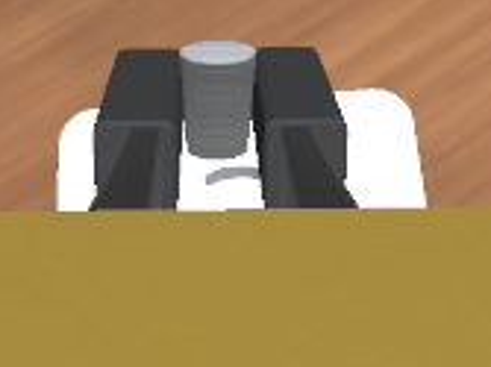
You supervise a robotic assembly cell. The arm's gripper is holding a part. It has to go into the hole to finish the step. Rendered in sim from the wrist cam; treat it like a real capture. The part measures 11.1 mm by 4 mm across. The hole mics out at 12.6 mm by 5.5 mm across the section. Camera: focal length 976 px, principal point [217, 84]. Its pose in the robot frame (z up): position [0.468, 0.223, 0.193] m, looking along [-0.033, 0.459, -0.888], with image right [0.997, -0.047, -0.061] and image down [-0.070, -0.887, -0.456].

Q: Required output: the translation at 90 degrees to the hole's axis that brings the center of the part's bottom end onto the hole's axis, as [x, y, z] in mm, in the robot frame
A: [2.7, 0.8, 0.0]
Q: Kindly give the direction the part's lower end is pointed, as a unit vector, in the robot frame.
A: [-0.06, 0.04, -1.00]
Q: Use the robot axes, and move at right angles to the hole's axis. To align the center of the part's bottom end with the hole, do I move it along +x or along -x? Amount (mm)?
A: 2.7 mm +x
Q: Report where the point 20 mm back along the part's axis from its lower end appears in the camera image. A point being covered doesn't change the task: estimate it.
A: [217, 104]
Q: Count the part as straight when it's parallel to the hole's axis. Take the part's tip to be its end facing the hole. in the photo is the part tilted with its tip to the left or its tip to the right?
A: left
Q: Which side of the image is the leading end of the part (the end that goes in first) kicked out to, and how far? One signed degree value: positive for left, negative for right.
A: 3°
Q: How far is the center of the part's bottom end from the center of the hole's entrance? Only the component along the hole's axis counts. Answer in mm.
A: 16.7 mm
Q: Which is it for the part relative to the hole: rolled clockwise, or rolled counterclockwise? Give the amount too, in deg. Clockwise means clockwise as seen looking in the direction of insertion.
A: 2° clockwise
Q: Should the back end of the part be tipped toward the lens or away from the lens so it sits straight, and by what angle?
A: Away from the lens, 2°
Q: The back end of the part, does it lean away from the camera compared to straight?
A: No
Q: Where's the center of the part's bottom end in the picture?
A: [217, 149]
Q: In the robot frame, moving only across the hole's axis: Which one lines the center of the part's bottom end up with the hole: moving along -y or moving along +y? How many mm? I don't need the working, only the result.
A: 0.8 mm +y
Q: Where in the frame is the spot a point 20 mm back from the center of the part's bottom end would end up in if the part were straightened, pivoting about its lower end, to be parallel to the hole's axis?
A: [209, 101]
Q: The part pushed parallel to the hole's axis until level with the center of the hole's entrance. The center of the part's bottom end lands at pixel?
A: [222, 183]
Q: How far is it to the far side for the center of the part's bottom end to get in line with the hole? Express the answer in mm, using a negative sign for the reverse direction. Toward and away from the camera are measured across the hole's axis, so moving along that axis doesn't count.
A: 0.6
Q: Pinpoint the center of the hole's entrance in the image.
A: [236, 178]
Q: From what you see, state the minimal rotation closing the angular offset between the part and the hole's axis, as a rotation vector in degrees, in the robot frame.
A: [-2, -4, 0]
